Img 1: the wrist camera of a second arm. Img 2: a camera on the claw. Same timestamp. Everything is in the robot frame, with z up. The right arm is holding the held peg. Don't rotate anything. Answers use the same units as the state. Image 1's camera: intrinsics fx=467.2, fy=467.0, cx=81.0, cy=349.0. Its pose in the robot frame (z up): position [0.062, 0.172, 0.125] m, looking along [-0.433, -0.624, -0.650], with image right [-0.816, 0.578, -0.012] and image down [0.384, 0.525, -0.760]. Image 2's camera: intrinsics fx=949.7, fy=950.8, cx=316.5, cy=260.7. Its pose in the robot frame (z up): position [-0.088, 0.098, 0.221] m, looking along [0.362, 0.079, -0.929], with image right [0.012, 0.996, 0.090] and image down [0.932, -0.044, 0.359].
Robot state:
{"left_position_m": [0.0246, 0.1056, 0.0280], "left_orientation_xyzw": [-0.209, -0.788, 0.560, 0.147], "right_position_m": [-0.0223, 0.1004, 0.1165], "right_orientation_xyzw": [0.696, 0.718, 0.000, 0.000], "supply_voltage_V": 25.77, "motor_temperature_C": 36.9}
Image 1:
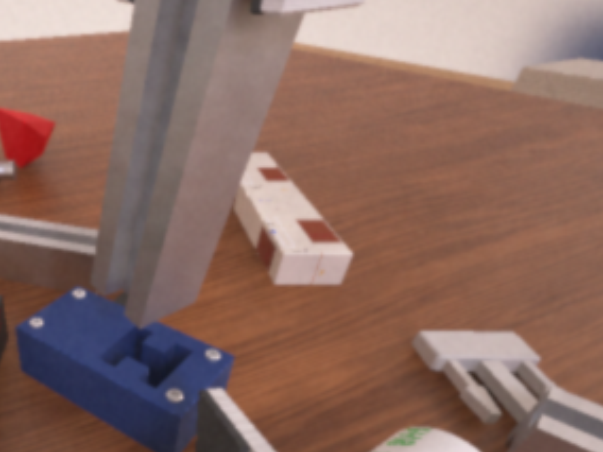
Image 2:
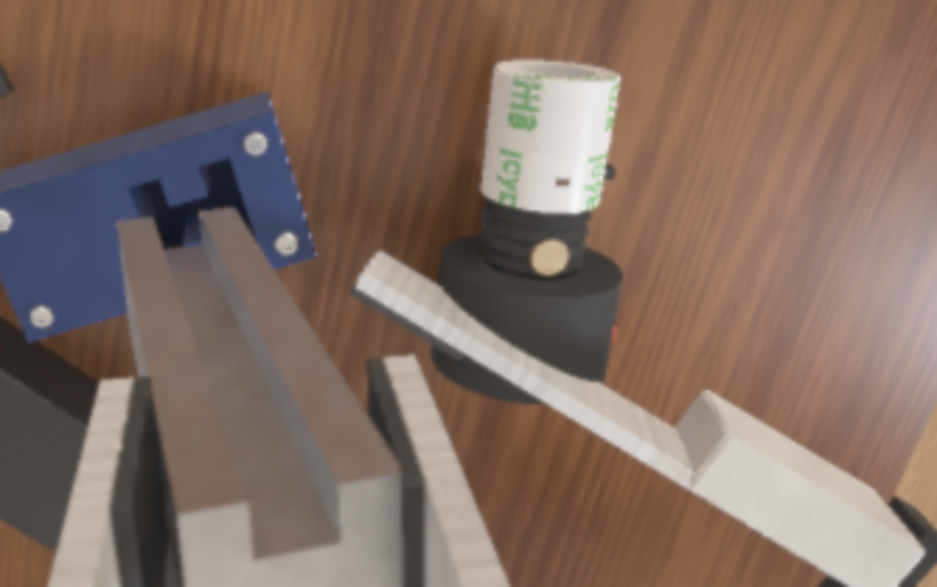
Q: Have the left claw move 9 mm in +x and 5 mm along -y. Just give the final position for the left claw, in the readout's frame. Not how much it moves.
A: [0.0336, 0.1006, 0.0280]
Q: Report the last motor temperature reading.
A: 36.9 C
